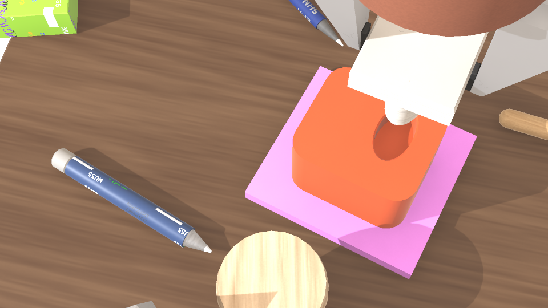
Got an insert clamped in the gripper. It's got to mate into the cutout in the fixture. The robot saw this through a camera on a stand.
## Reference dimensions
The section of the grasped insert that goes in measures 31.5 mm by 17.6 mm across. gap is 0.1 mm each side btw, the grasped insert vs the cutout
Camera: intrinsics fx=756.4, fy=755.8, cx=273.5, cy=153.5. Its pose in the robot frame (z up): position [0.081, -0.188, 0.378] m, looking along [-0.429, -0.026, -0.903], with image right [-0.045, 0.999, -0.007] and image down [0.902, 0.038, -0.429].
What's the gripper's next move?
Twist the insert 3° clockwise, as seen from its top. Then slide it straight in.

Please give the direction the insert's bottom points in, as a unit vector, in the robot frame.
[-0.01, 0.00, -1.00]

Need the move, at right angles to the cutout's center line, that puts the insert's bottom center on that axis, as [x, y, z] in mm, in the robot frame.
[-0.1, -0.1, 0.0]

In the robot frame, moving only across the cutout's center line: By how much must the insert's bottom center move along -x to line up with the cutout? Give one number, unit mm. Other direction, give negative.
0

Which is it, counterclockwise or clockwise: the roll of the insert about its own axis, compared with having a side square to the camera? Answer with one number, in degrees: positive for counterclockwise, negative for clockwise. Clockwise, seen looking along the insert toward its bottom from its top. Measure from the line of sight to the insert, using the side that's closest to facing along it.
-6
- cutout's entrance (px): (395, 132)
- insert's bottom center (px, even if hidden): (406, 97)
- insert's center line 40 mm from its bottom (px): (421, 48)
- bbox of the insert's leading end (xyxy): [386, 71, 425, 124]
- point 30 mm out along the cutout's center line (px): (404, 102)
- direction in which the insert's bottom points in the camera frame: [0.01, 0.42, 0.91]
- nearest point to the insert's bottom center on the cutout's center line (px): (406, 97)
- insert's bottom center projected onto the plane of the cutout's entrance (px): (395, 132)
